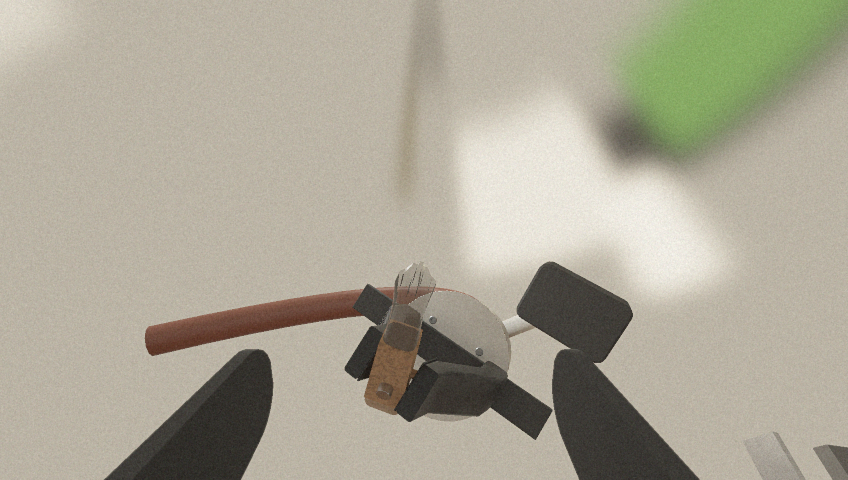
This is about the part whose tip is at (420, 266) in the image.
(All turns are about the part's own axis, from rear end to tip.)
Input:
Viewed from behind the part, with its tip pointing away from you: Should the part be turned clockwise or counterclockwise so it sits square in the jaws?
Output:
counterclockwise
